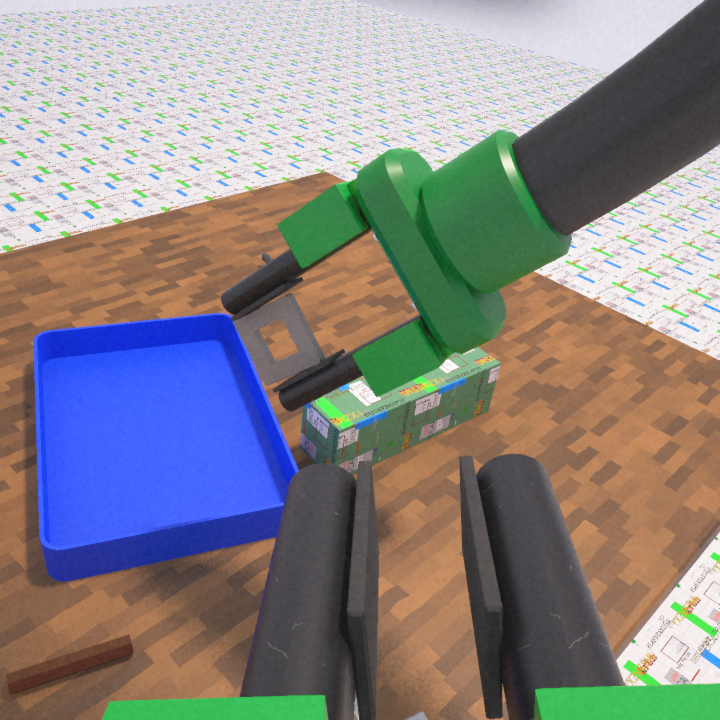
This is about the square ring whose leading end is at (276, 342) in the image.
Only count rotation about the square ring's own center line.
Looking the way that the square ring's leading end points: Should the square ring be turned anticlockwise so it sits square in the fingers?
no

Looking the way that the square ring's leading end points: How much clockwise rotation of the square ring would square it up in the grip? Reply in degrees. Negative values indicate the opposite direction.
4

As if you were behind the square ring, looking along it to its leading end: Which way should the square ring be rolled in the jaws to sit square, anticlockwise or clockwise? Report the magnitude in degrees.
4 degrees clockwise
